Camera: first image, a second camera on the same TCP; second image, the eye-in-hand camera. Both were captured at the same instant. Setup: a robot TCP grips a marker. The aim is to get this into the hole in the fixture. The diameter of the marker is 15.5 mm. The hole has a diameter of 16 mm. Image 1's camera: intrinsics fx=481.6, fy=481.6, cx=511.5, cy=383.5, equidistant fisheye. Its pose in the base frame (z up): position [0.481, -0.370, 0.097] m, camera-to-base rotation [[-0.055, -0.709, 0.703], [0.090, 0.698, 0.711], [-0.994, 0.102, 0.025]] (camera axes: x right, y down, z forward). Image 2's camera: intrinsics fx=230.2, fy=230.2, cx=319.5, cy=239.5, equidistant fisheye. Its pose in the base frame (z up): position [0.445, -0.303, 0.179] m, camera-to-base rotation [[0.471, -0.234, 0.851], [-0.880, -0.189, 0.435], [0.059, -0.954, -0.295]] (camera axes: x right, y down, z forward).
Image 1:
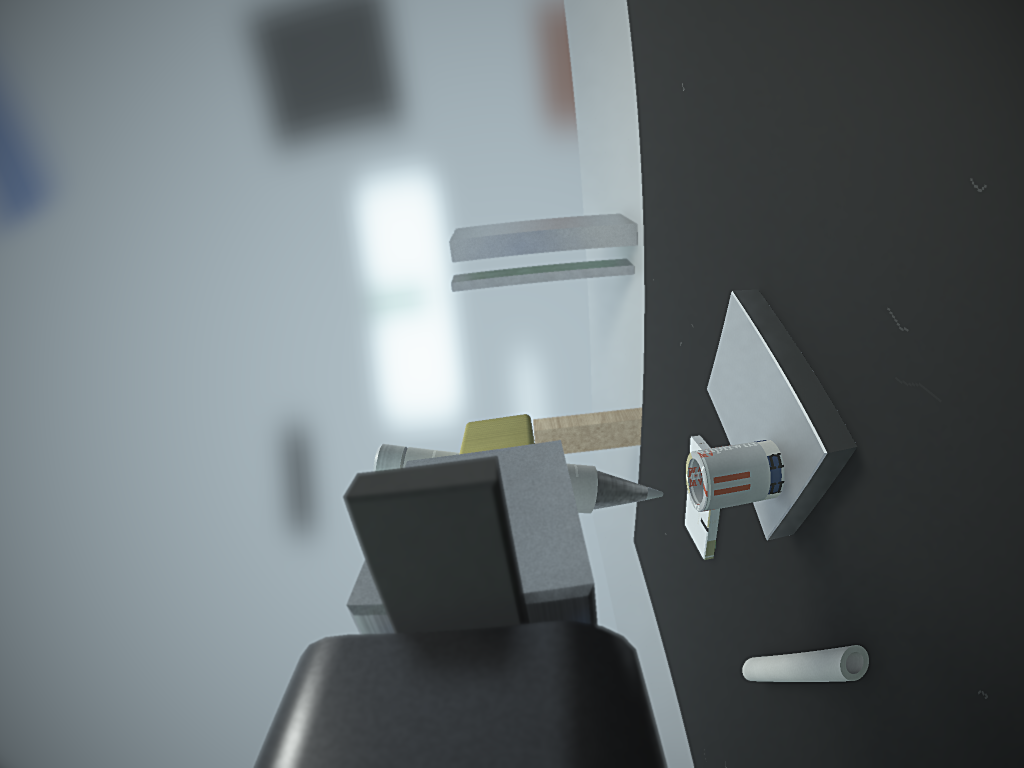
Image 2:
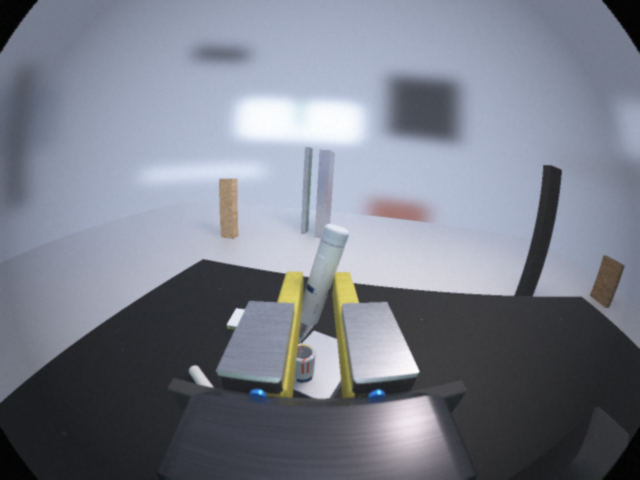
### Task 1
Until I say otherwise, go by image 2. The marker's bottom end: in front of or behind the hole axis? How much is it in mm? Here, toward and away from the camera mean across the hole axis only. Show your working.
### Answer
Image 2: leading end at (299, 341), hole at (302, 351)
Image 1: leading end at (662, 494), hole at (695, 481)
Let g be the gap along the axis, d the offset away from image 2's camera, and s the offset to the right in image 2
s ≈ -2.4 mm
In image 2 it looks 7.9 mm out along the axis: 0.7 g + 0.71 d + 0.01 s = 7.9
In image 1 it looks 11.5 mm out along the axis: 0.95 g + 0.28 d - 0.15 s = 11.5
Solving: g = 11.9 mm, d = -0.6 mm
Final answer: 0.6 mm in front

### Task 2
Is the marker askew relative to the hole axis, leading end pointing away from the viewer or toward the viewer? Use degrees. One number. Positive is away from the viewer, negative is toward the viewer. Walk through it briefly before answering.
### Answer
Leading end at (299, 341)
50 mm back along its center line: (317, 288)
If it were straight, that would be at (300, 285)
The difference has a component of 0.8 px toward the viewer
At about 0.74 px/mm, that's 0.8 / 0.74 = 1.1 mm
Its rear end leans asin(1.1 / 50) = 1° that way, so its leading end points away from the viewer
Final answer: +1

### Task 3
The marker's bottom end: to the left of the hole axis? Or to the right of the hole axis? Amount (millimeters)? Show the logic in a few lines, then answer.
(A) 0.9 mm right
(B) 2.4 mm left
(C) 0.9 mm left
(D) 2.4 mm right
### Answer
Leading end at (299, 341), hole at (302, 351)
Gap along the axis ≈ 12.0 mm
Pushed straight in, it lands at (299, 352)
Its miss has a component of 3.0 px to the left
Scale that way ≈ 1.26 px/mm
Offset = 3.0 / 1.26 = 2.4 mm
Final answer: B
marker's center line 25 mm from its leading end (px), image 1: (590, 489)
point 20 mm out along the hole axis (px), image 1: (638, 490)
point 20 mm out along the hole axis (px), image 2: (302, 333)
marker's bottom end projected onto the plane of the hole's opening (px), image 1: (695, 489)
